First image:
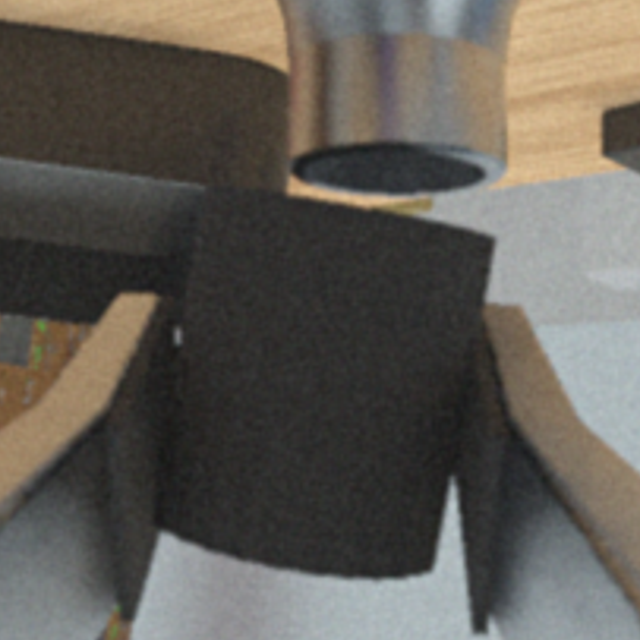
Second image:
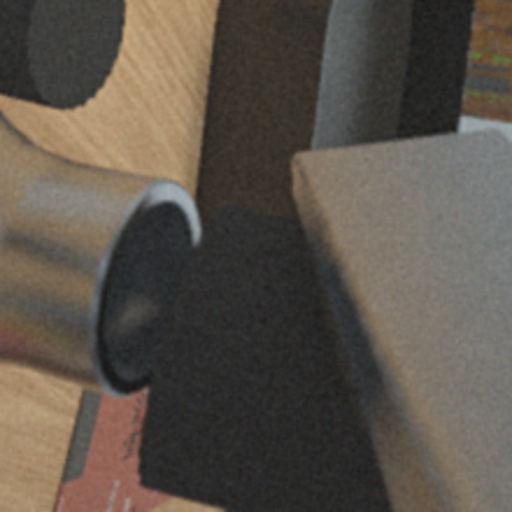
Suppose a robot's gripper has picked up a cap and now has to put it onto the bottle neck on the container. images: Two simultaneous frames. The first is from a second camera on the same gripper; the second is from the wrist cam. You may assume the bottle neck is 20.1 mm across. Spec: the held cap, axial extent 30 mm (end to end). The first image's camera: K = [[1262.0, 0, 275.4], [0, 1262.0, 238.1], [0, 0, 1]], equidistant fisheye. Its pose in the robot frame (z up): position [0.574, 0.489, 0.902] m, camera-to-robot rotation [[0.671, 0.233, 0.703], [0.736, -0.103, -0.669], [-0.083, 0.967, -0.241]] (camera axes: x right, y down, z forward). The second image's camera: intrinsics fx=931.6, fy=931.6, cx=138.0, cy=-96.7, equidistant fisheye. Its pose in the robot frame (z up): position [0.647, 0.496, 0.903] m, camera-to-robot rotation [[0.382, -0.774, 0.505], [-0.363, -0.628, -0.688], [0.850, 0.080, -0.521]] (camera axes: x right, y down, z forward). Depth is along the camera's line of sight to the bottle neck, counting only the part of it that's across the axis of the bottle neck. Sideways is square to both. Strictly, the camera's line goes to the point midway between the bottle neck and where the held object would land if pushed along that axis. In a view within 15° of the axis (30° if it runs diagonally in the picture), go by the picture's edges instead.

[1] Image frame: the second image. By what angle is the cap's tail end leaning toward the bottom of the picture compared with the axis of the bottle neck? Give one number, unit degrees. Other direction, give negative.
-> +1.2

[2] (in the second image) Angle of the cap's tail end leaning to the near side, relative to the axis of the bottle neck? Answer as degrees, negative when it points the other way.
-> -12.4

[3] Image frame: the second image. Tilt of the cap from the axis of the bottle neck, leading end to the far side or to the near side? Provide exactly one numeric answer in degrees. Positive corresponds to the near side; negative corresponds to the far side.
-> +12.4

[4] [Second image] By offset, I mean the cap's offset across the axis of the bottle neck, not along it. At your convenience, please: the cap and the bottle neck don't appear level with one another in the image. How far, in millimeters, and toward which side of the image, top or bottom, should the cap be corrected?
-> Toward the top, 4 mm
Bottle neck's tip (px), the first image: (396, 174)
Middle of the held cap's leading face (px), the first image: (351, 213)
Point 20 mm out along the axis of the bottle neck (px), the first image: (392, 396)
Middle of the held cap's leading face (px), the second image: (189, 346)
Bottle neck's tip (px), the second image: (153, 290)
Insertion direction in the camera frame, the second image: [-0.88, -0.02, 0.48]
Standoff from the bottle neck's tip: 4 mm
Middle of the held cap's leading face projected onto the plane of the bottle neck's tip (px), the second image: (148, 336)
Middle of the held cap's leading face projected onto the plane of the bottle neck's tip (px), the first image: (352, 169)
